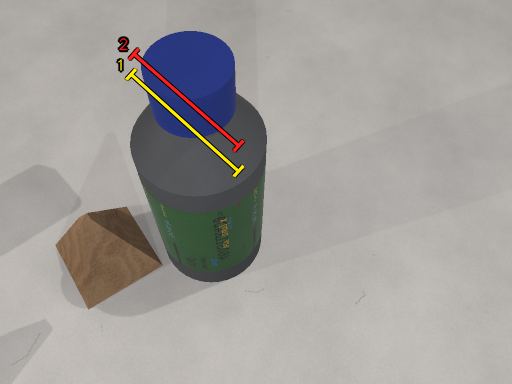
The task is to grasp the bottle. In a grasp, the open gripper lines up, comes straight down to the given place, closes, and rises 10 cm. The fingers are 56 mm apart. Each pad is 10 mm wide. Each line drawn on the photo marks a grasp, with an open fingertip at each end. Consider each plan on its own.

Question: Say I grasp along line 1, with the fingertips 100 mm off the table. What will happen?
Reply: It's held firmly, and lifts cleanly.

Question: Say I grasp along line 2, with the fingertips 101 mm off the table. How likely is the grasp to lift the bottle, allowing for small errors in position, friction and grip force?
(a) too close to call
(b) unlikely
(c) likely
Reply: c
